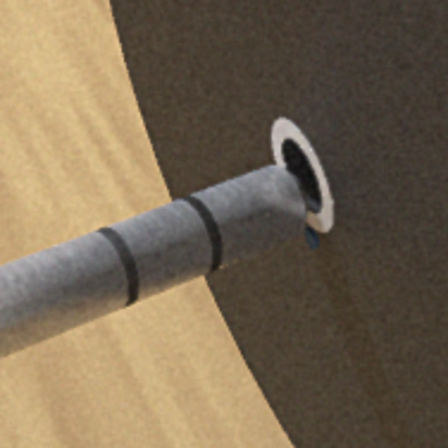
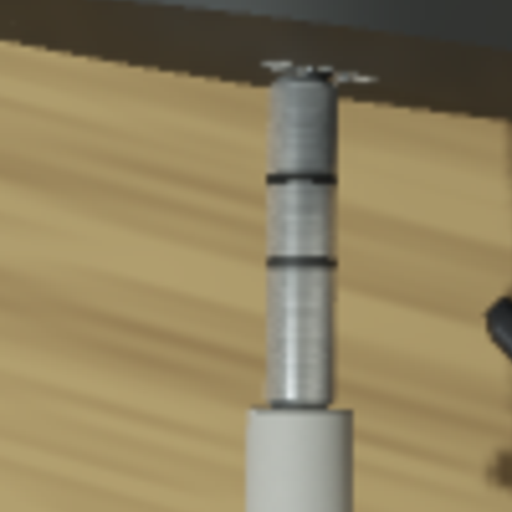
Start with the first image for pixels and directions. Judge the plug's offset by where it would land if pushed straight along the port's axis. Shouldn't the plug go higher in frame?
Yes
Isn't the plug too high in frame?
No
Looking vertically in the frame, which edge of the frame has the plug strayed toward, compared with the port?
The bottom edge
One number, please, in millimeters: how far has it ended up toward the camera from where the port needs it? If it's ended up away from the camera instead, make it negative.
-2.8 mm
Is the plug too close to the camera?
No.
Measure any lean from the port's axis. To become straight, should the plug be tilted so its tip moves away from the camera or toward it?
It should be tilted so its tip moves toward the camera.
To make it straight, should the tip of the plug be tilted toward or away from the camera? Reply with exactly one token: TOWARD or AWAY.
TOWARD
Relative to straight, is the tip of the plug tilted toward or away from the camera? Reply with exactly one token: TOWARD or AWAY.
AWAY
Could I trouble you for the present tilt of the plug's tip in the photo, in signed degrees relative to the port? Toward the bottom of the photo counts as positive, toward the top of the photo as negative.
+2°
